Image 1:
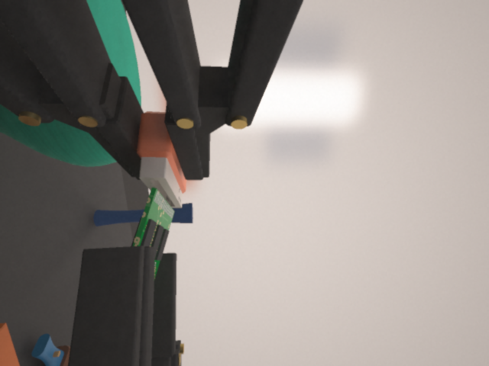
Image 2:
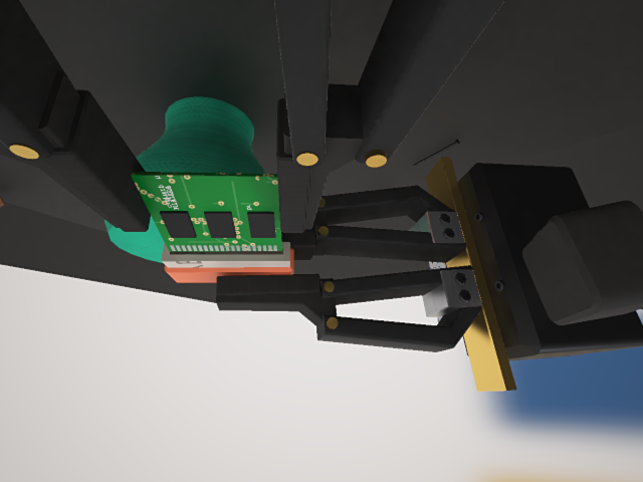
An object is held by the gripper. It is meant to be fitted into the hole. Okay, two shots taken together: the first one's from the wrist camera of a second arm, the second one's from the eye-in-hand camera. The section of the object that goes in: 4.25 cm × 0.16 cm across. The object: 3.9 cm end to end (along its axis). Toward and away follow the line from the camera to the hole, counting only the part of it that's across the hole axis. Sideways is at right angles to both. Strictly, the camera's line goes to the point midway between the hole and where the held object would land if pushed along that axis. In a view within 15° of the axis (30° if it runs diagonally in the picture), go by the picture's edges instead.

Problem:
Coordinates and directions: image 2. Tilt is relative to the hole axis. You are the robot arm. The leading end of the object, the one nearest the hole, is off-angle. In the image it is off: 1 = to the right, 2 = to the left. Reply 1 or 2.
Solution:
2
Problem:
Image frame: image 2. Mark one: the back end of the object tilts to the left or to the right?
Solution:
right
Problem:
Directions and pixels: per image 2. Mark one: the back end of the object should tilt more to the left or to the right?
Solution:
left
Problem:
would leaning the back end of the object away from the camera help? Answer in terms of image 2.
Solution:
no
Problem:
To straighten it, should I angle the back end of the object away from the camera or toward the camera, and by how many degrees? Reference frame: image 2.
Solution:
Toward the camera, 11.6 degrees
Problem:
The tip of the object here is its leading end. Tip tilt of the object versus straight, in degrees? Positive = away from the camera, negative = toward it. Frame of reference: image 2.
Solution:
-11.6°
